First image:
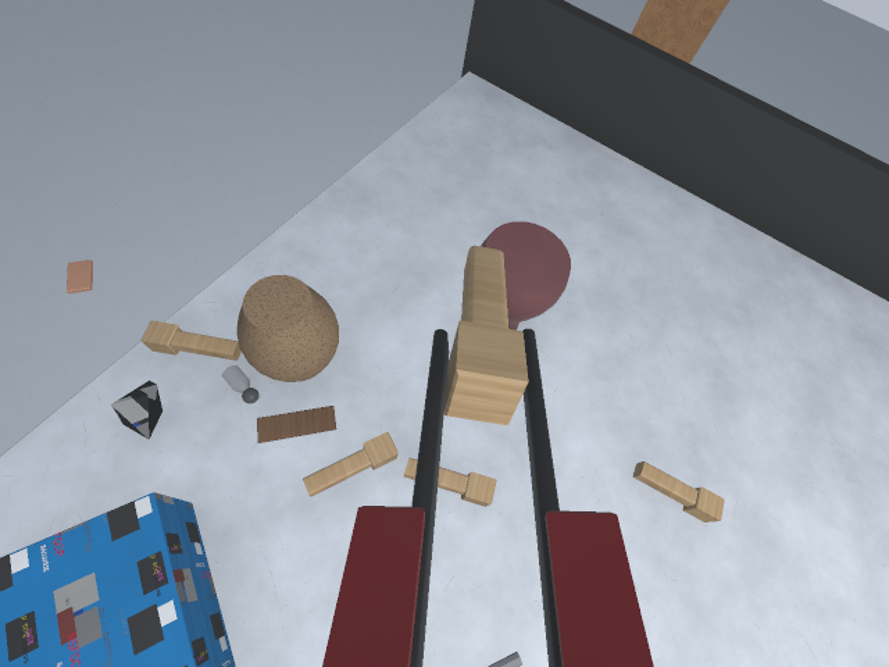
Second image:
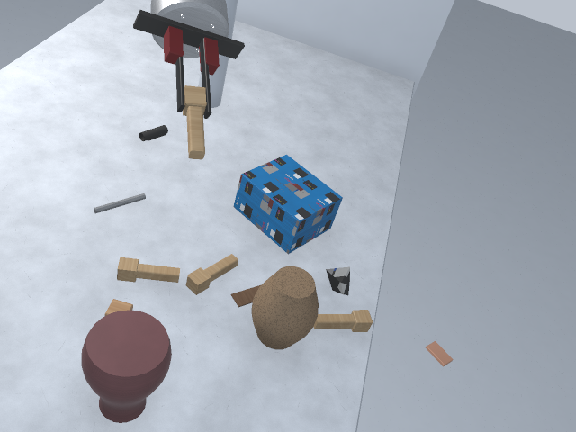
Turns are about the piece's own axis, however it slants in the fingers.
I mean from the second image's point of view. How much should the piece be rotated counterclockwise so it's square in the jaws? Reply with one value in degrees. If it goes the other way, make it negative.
-14

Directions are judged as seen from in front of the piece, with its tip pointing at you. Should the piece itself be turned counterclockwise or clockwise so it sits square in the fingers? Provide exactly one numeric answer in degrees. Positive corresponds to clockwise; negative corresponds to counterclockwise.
14

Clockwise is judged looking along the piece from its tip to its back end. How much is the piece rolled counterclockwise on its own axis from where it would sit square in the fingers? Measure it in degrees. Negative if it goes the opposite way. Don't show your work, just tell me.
14
